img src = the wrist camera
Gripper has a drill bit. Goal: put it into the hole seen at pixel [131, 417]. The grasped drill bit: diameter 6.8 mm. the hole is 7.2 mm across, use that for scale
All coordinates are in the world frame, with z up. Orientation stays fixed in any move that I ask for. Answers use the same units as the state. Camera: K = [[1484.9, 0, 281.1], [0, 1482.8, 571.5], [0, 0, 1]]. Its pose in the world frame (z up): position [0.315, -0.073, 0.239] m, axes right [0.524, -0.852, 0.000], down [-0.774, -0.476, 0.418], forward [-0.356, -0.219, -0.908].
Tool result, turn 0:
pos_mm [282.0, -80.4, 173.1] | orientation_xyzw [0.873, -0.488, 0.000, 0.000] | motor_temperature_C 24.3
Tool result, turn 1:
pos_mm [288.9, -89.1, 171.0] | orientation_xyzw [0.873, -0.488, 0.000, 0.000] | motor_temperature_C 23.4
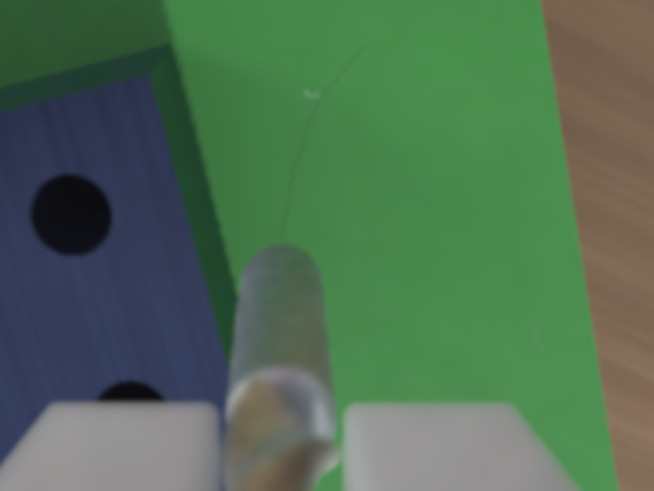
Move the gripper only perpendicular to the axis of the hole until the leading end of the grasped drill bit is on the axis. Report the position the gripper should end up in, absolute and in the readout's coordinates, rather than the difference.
[269.2, -85.0, 171.0]

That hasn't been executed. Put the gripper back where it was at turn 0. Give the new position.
[282.0, -80.4, 173.1]
